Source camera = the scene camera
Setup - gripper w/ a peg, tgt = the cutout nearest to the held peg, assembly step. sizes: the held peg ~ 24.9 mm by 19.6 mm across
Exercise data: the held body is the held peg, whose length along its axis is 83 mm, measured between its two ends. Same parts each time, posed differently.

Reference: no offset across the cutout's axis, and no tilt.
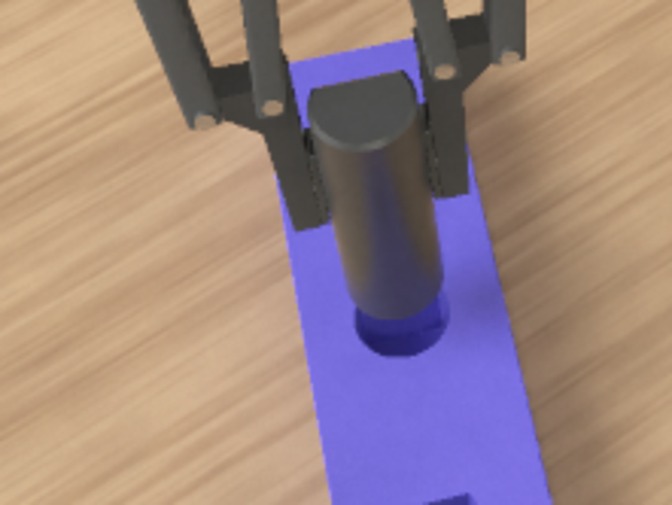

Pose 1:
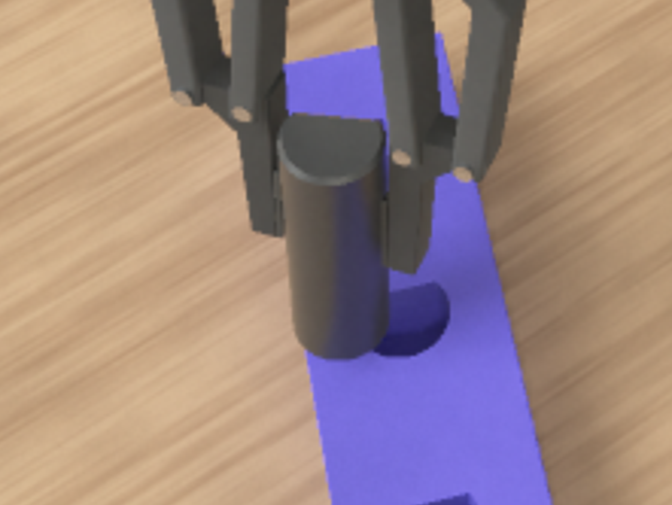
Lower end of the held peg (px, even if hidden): [341, 320]

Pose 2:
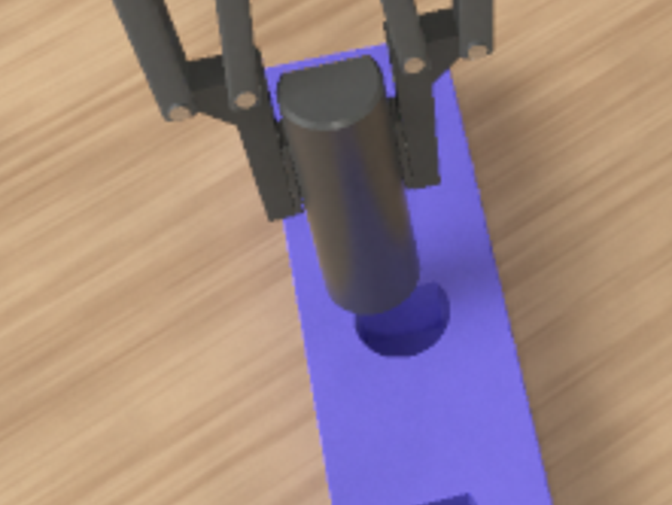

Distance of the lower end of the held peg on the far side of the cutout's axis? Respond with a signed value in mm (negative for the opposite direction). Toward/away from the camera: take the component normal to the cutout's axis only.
7.7
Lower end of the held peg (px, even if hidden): [372, 275]

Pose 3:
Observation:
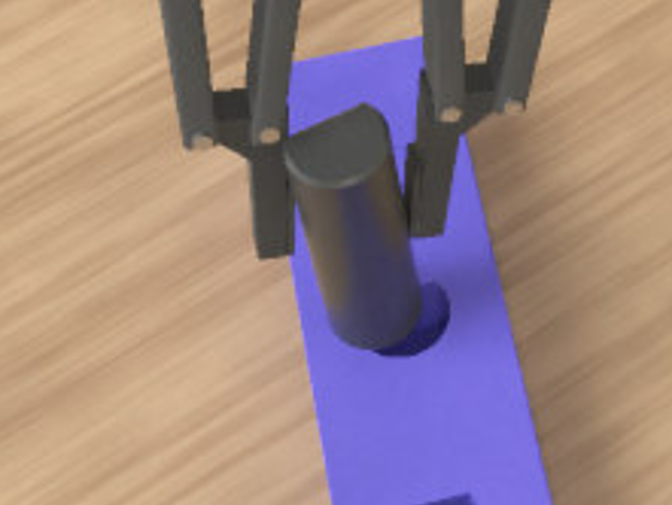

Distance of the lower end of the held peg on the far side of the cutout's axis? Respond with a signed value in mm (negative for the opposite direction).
2.8
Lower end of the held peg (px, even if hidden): [375, 308]

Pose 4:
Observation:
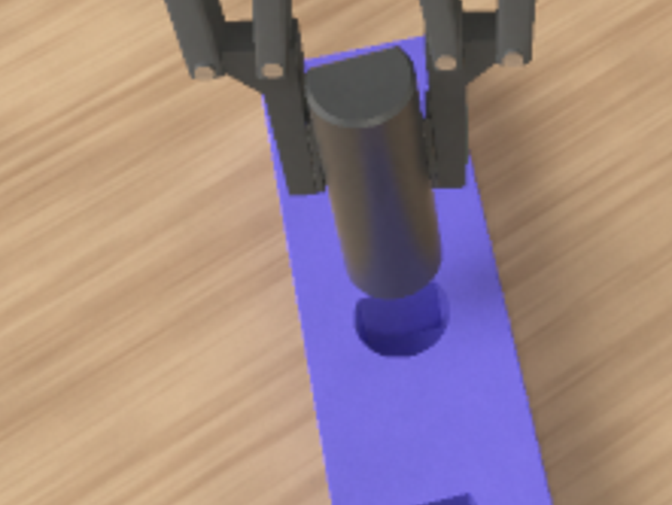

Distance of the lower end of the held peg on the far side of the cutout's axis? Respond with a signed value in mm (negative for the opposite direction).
4.2
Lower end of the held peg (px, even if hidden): [393, 257]

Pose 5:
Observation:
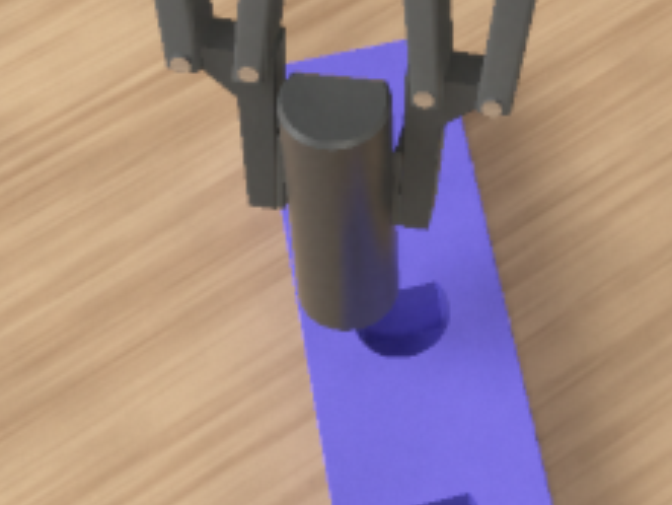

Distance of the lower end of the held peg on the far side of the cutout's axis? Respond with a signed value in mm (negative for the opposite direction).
-5.9
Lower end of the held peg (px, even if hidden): [348, 288]

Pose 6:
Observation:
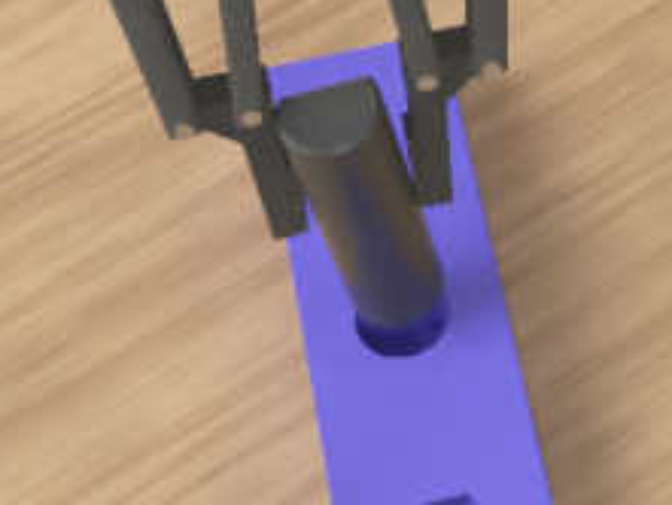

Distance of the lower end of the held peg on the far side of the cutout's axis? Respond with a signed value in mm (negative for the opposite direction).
2.7
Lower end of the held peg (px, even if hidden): [397, 285]

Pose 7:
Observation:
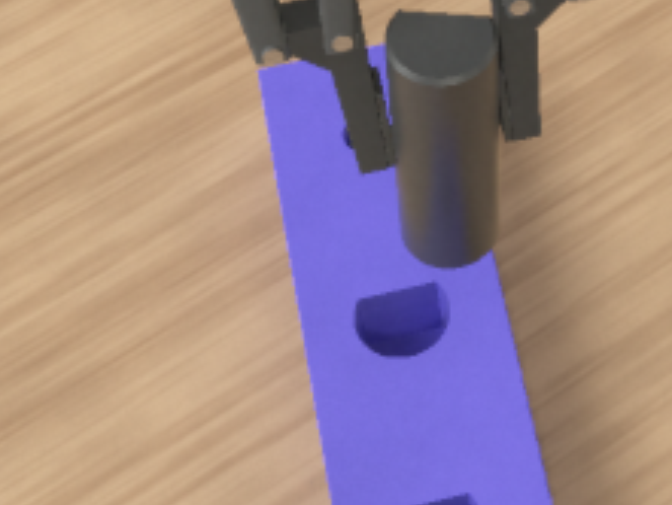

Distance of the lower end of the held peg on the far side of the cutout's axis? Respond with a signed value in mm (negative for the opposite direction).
0.1
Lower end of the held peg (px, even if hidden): [450, 227]
